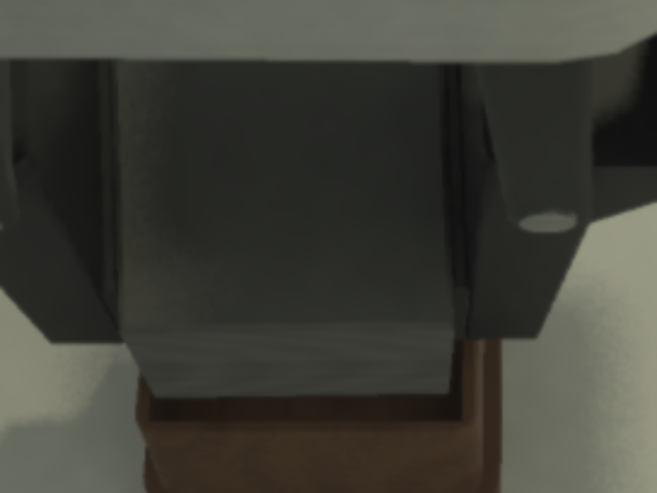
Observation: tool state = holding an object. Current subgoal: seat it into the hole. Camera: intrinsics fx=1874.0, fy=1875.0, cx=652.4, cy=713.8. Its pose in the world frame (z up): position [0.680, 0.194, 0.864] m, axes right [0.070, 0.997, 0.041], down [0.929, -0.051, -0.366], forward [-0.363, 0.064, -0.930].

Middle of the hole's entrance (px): [312, 289]
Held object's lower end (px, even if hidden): [298, 255]
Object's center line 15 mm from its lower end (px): [290, 209]
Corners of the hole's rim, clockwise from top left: [169, 163], [466, 165], [462, 421], [148, 421]
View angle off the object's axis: 18°
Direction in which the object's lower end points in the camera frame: [-0.13, 0.07, 0.99]
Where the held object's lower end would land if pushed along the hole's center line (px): [307, 296]
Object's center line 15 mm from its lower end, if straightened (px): [278, 167]

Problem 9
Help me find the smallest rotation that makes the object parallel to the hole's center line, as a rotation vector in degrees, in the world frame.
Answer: [4, -18, 0]

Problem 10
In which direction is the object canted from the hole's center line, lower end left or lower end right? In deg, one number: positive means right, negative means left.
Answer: -1

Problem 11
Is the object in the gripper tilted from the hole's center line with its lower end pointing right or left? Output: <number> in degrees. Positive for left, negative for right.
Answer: 1

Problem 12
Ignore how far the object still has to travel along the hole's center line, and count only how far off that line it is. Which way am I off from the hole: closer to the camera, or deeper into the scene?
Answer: Closer to the camera.

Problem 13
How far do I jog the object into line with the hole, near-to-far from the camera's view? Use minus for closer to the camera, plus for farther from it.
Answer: +1 mm

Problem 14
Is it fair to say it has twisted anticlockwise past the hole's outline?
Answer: Yes

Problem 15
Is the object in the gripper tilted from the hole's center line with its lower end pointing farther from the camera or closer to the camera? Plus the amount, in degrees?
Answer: 18° farther

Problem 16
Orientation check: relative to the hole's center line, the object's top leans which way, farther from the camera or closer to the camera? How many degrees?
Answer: 18° closer

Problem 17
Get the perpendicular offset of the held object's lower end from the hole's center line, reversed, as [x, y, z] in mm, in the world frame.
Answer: [-0.9, 0.5, 0.0]

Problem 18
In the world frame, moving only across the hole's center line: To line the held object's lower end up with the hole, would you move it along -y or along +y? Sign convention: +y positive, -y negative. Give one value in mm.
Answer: 0

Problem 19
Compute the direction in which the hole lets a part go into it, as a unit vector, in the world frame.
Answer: [0.00, 0.00, -1.00]

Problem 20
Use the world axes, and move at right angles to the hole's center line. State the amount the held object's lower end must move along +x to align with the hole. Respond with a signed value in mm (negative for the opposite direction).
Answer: -1
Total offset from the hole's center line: 1 mm
